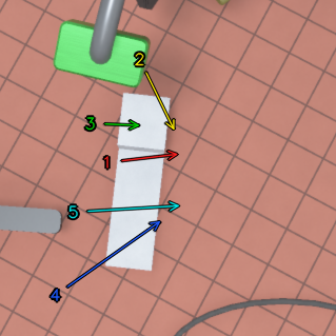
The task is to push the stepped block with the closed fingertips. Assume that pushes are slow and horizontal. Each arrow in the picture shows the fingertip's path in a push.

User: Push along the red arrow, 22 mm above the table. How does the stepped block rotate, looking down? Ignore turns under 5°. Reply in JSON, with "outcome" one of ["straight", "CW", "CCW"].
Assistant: {"outcome": "straight"}
